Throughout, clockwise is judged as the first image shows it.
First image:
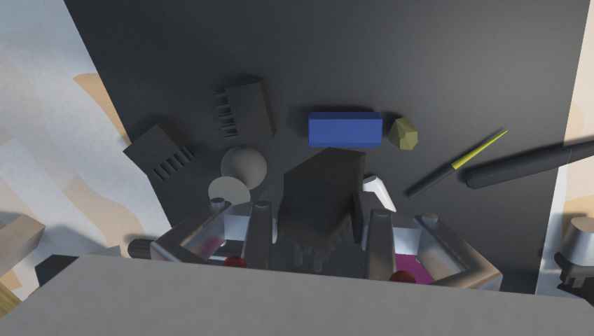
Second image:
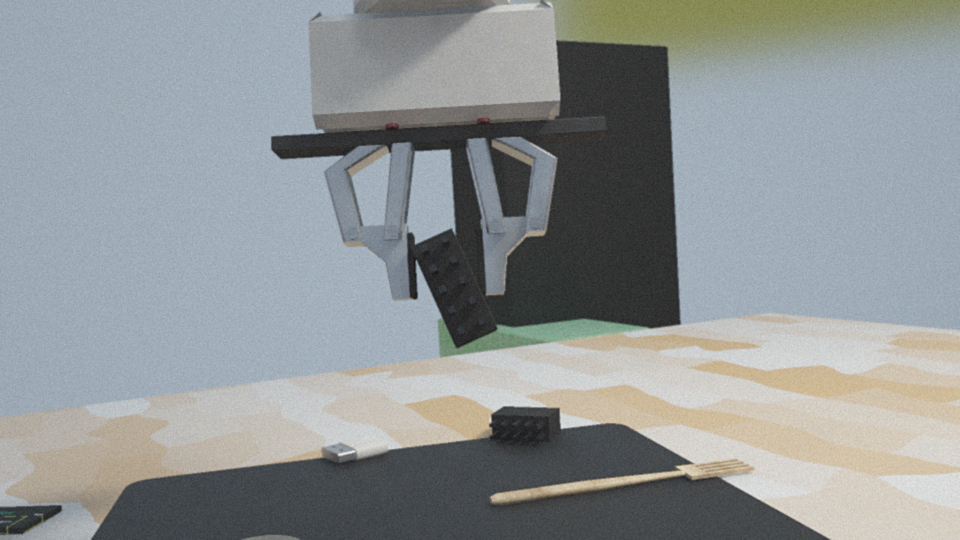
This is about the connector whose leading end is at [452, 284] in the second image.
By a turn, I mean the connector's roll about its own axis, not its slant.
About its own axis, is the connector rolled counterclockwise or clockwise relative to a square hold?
clockwise
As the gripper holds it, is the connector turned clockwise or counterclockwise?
clockwise
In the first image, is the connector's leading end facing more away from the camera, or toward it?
away
